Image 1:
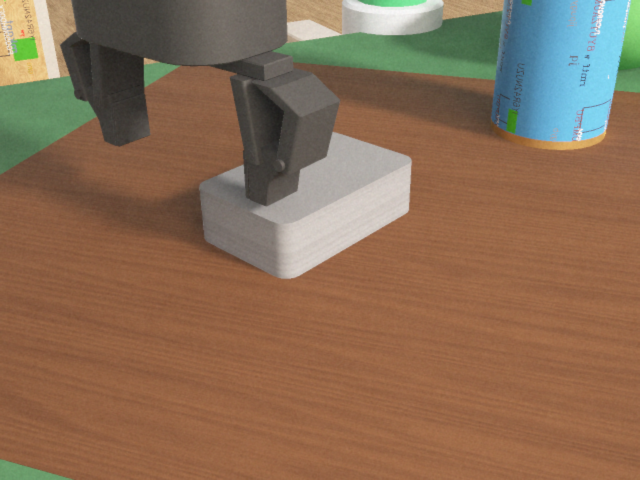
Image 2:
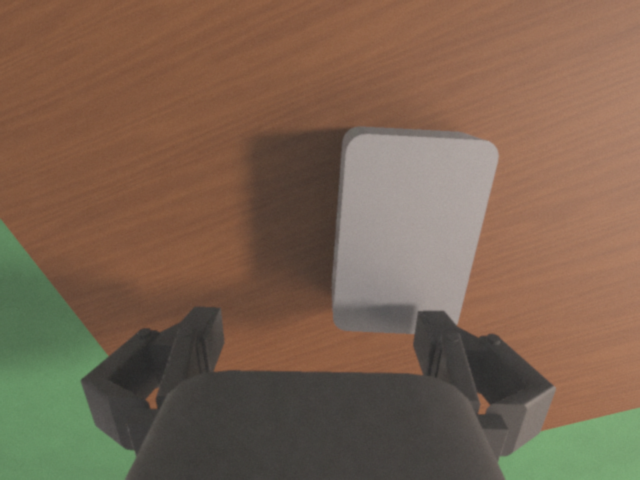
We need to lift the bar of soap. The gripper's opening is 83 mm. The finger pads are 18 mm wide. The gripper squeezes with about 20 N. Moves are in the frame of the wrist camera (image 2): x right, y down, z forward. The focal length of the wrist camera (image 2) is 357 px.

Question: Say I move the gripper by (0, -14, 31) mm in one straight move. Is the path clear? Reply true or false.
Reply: false

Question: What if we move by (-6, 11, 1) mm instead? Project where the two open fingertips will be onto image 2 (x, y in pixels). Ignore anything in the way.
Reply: (210, 348) and (400, 351)

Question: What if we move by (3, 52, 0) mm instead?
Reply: (230, 444) and (422, 447)

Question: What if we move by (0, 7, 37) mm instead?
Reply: (241, 321) and (396, 323)

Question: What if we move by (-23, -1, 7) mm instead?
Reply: (176, 319) and (360, 322)

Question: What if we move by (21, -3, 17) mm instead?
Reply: (277, 310) and (450, 313)

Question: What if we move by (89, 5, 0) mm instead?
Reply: (429, 337) and (621, 340)
